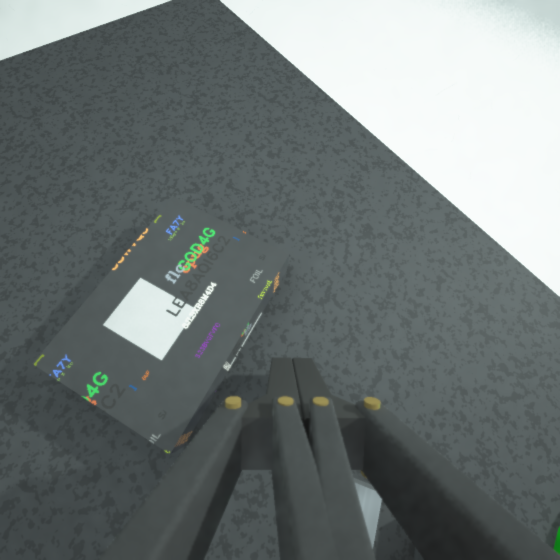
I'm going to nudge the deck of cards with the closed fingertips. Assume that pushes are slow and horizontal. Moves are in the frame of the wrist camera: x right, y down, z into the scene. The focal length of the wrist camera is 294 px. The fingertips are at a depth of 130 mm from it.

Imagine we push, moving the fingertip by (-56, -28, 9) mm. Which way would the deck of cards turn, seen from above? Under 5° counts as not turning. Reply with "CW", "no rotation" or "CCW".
no rotation
